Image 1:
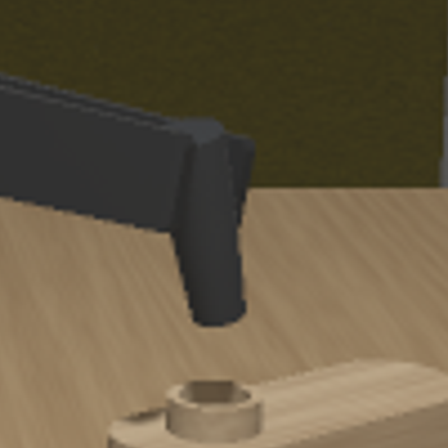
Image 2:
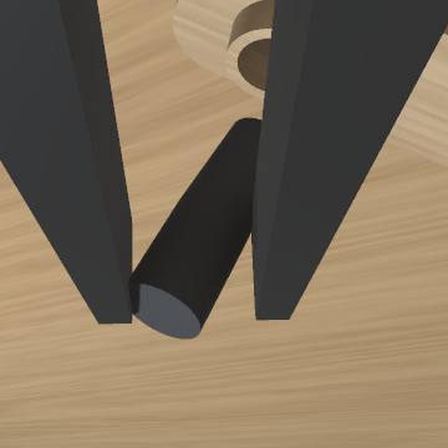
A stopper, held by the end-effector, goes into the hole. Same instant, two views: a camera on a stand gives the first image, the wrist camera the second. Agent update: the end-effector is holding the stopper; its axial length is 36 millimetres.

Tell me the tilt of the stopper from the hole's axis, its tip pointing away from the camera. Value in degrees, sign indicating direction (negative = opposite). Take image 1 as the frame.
11
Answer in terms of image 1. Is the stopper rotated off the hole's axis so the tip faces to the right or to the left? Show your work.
Tip at [219, 314]
20 mm back along its center line: [201, 215]
If it were straight, that would be at [222, 207]
The difference has a component of 20.8 px to the left
At about 5.62 px/mm, that's 20.8 / 5.62 = 3.7 mm
Its tail end leans asin(3.7 / 20) = 11° that way, so its tip points to the right
Final answer: right
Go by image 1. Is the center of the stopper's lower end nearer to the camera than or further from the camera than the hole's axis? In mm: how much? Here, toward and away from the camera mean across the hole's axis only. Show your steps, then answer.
Image 1: tip at [219, 314], hole at [215, 394]
Image 2: tip at [259, 141], hole at [275, 67]
Let g be the gap along the axis, d the offset away from image 1's camera, and s the offset to the right in image 1
s ≈ 0.2 mm
In image 1 it looks 14.5 mm out along the axis: 0.95 g + 0.31 d = 14.5
In image 2 it looks -0.2 mm across the axis (right is positive): 0.85 d + 0.53 s = -0.2
Solving: g = 15.4 mm, d = -0.4 mm
Final answer: nearer, 0.4 mm
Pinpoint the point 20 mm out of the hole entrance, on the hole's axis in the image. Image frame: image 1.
[218, 289]
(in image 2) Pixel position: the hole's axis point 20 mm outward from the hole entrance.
[255, 163]
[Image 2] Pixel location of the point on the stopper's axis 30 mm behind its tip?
[178, 280]
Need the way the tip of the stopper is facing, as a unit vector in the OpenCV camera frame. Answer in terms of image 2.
[0.43, -0.80, 0.41]
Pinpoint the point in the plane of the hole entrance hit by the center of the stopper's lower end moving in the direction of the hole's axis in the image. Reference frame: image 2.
[274, 68]
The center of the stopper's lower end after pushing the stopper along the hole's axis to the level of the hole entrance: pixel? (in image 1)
[216, 395]
